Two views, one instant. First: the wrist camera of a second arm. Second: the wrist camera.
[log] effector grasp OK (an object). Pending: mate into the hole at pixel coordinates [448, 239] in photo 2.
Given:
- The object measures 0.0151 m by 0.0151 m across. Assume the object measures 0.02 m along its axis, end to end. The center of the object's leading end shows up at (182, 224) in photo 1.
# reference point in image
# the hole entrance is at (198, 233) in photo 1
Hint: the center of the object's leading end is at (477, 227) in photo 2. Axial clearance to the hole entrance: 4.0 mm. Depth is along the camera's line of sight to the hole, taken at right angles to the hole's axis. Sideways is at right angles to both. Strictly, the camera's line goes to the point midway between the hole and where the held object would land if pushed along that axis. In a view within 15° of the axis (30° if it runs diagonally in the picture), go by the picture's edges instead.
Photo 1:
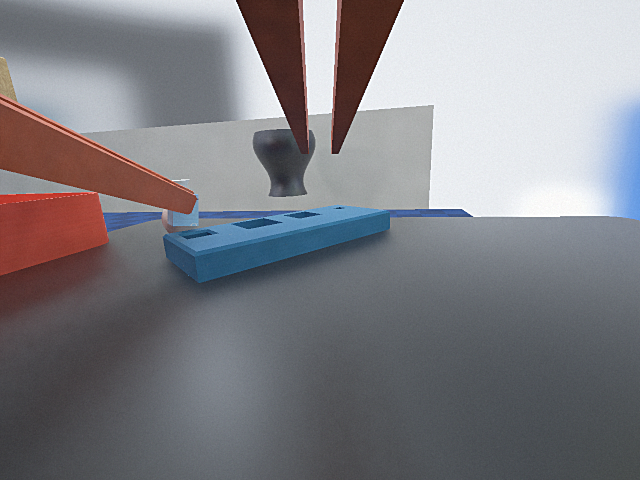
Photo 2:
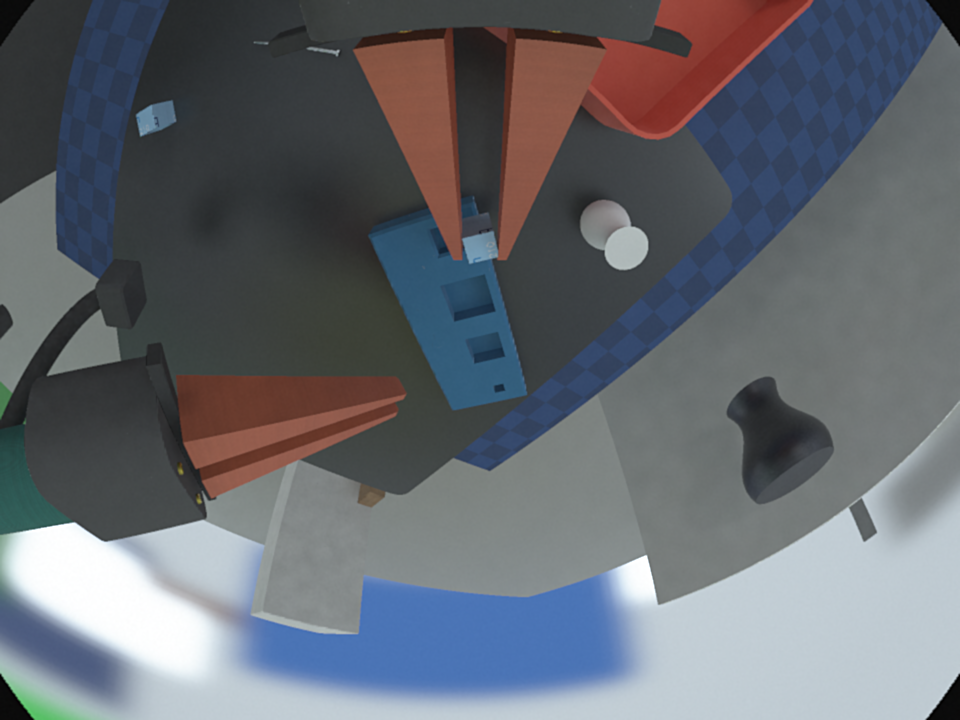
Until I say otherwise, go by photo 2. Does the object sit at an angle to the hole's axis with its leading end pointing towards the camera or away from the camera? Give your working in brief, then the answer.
If it were straight, the object would be seen about 21° from end-on
It's seen about 29° from end-on
Its tail end leans 29 - 21 = 8° away from the camera, so its leading end points towards the camera
Final answer: towards
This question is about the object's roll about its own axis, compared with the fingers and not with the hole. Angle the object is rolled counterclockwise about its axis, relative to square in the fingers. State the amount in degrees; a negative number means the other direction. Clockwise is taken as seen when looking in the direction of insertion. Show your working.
Across its leading end, its midline runs from (463, 231) to (491, 224)
Square in the fingers, that would run from (462, 228) to (491, 227)
So it's rolled about 12° counterclockwise
Final answer: 12
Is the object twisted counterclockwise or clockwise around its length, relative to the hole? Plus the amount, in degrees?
clockwise, 2 degrees
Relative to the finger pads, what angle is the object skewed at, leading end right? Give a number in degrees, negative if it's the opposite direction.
-6
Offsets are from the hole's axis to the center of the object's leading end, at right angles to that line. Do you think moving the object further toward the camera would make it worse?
Yes
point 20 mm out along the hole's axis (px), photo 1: (193, 201)
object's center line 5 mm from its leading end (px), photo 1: (182, 217)
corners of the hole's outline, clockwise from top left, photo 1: (180, 234), (206, 229), (216, 233), (189, 238)
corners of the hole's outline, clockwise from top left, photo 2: (429, 230), (457, 222), (466, 248), (438, 255)
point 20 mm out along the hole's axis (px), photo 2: (446, 254)
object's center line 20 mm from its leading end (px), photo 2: (481, 247)
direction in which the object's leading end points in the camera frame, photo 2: [-0.10, -0.76, 0.64]
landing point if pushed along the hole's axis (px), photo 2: (476, 225)
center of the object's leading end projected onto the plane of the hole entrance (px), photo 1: (183, 230)
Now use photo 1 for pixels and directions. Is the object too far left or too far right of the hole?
left
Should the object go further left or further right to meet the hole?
right
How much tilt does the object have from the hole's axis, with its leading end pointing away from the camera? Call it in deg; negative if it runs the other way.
-4
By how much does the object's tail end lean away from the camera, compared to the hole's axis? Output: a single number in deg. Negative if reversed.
4
